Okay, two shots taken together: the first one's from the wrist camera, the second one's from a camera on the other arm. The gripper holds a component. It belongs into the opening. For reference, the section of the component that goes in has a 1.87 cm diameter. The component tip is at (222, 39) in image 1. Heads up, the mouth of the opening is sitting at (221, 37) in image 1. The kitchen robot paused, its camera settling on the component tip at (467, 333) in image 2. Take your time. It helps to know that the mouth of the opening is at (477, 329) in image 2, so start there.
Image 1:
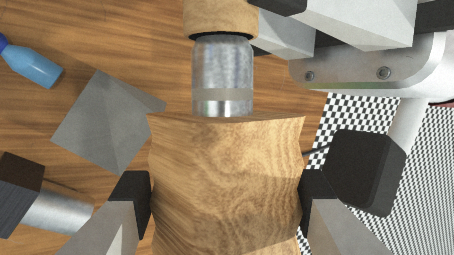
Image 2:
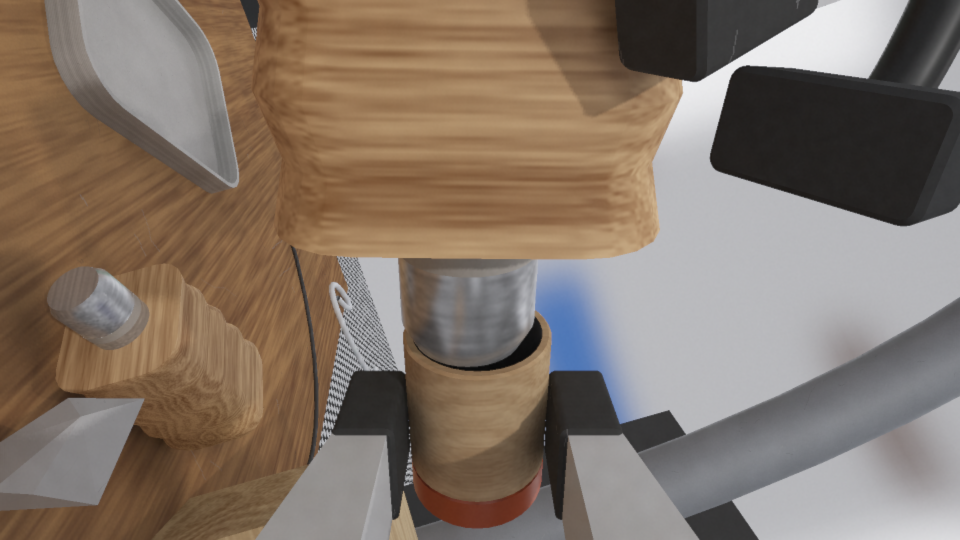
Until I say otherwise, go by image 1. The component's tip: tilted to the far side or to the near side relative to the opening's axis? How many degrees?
Far side, 1°
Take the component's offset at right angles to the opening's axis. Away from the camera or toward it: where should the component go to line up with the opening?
Toward it
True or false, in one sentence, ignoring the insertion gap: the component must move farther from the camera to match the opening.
False, it must not move farther from the camera.
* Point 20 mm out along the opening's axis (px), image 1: (221, 106)
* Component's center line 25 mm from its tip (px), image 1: (222, 122)
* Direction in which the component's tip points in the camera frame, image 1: [-0.01, -0.99, -0.11]
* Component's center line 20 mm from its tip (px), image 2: (468, 204)
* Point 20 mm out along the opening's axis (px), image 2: (477, 202)
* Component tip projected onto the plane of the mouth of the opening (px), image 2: (467, 335)
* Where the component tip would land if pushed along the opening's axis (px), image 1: (221, 38)
